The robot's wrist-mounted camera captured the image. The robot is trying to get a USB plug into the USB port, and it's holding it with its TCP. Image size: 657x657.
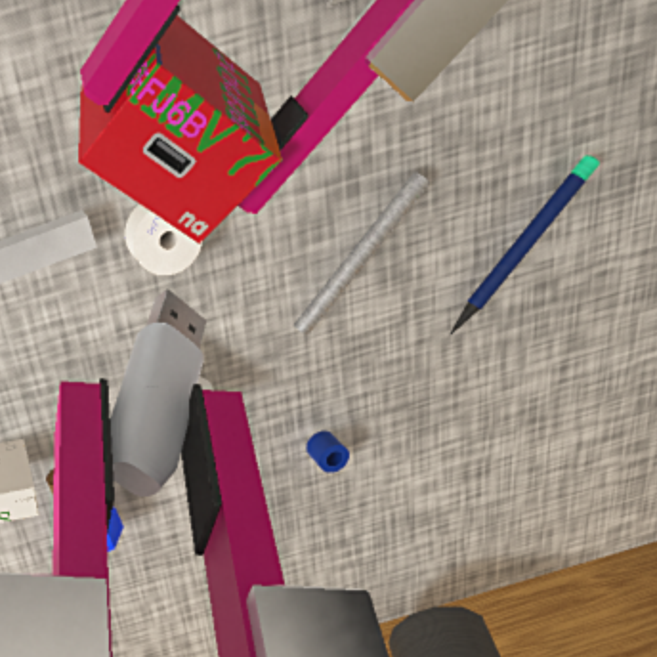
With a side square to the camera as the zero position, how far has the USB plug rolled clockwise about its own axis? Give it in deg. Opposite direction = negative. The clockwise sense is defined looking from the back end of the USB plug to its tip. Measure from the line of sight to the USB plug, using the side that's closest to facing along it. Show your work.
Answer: Across its tip, its midline runs from (160, 293) to (200, 325)
Square to the camera, that would run from (154, 302) to (207, 316)
So it's rolled about 31° clockwise
Answer: 31
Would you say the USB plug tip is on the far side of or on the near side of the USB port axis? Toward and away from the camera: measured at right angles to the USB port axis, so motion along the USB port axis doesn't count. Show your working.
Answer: Tip at (180, 309), USB port at (169, 155)
Gap along the axis ≈ 63.7 mm
Pushed straight in, it lands at (165, 159)
Its miss has a component of 3.4 px to the far side
Scale that way ≈ 3.4 px/mm
Offset = 3.4 / 3.4 = 1.0 mm
Answer: far side
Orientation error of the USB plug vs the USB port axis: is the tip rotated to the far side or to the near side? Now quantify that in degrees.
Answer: 0°
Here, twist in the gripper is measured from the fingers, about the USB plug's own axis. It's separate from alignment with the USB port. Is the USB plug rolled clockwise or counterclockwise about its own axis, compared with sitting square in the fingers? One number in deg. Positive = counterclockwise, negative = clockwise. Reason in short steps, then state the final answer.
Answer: Across its tip, its midline runs from (160, 293) to (200, 325)
Square in the fingers, that would run from (154, 302) to (207, 316)
So it's rolled about 31° clockwise
Answer: -31
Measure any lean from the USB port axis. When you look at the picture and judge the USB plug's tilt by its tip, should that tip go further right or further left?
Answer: The tip should go further left.
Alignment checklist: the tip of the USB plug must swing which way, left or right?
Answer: left
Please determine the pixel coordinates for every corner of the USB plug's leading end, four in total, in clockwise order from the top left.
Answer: (154, 298), (167, 287), (207, 320), (193, 329)
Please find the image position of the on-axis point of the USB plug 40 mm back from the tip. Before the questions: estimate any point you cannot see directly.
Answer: (142, 447)
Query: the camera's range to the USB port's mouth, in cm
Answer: 22.9 cm
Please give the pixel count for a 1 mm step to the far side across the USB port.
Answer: 3.4
